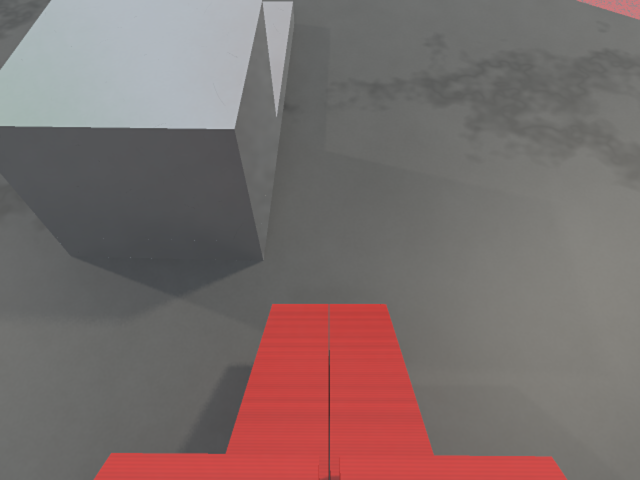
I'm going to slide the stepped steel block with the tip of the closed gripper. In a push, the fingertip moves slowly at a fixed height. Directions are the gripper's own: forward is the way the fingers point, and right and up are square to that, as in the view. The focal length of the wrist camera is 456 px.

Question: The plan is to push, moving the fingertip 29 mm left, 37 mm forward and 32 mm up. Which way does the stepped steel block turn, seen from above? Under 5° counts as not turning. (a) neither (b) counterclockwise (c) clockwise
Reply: a

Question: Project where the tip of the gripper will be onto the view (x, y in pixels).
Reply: (227, 188)

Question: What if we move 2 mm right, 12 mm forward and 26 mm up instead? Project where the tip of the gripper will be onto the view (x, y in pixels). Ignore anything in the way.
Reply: (338, 228)

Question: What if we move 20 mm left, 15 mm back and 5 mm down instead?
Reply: (226, 410)

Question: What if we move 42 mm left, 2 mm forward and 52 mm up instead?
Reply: (119, 113)
